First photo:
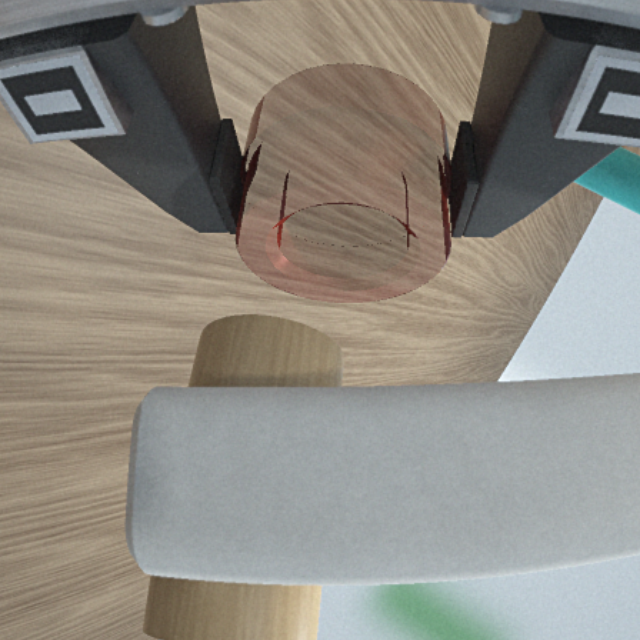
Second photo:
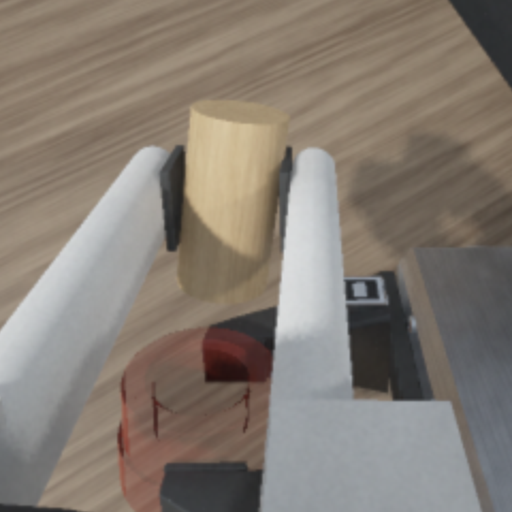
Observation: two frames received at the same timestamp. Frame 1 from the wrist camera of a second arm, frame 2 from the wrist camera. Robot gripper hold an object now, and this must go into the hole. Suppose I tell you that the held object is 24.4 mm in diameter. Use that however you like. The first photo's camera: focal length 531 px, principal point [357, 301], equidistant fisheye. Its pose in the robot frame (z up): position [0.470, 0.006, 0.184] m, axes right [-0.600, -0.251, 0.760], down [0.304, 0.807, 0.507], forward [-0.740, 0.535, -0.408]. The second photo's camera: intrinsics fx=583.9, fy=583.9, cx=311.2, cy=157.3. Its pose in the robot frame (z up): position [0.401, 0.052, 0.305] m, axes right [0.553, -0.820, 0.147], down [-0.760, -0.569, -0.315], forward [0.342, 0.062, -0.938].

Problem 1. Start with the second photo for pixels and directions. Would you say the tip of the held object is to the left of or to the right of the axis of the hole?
Right

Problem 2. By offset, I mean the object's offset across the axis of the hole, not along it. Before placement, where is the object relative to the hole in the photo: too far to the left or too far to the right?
It's too far to the right.

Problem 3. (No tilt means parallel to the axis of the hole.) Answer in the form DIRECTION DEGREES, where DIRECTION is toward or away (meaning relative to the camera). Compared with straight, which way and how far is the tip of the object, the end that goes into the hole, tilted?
toward 2.5

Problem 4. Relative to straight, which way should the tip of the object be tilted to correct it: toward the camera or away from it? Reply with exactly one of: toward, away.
away

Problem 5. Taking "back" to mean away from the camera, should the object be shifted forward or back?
forward

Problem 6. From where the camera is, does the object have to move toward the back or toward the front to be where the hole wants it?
front

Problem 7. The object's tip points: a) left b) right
a

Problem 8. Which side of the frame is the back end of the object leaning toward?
Right
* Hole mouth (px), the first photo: [342, 252]
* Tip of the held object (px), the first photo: [271, 352]
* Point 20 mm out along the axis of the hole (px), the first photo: [338, 349]
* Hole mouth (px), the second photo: [201, 374]
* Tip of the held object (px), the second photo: [222, 279]
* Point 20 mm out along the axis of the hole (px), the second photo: [201, 310]
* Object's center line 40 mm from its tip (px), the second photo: [238, 138]
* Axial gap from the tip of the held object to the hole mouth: 22.4 mm
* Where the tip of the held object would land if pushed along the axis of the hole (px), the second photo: [221, 348]
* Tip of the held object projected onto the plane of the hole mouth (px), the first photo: [283, 241]
